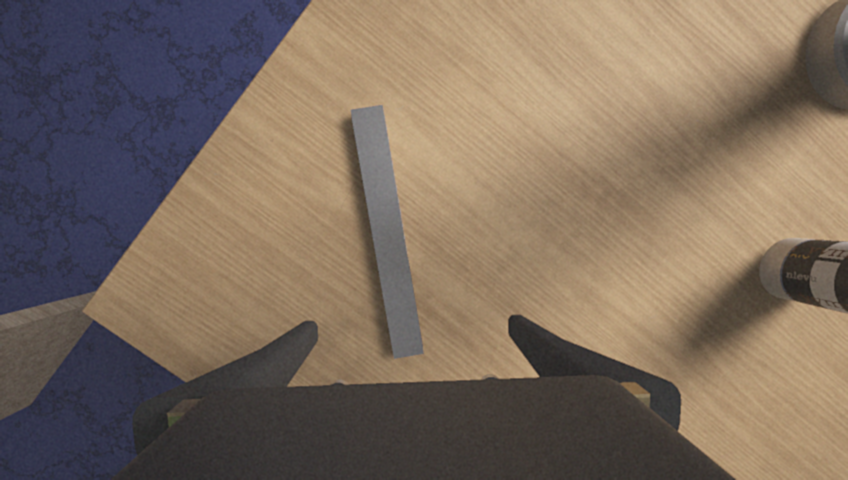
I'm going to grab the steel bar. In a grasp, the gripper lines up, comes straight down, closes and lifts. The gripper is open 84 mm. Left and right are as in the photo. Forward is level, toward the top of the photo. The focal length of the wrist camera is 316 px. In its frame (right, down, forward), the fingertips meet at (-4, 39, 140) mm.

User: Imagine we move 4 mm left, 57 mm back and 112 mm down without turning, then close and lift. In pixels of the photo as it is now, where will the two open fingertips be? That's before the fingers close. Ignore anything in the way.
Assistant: (355, 347) and (459, 344)

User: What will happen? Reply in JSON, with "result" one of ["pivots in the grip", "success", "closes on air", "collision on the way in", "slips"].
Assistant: {"result": "pivots in the grip"}

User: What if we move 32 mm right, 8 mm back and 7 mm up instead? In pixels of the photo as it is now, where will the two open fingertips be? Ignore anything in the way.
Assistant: (390, 355) and (585, 348)

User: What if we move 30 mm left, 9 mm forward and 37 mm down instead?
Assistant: (282, 291) and (435, 287)

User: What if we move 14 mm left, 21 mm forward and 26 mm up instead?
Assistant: (253, 303) and (491, 296)

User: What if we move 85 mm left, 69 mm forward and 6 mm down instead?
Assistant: (116, 171) and (315, 169)

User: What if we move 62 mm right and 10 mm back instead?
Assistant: (459, 350) and (641, 344)

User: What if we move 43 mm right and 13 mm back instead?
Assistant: (416, 358) and (600, 352)

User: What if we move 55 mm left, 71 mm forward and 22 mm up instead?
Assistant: (131, 157) and (377, 154)

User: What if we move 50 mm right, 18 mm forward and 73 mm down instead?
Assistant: (424, 263) and (548, 260)
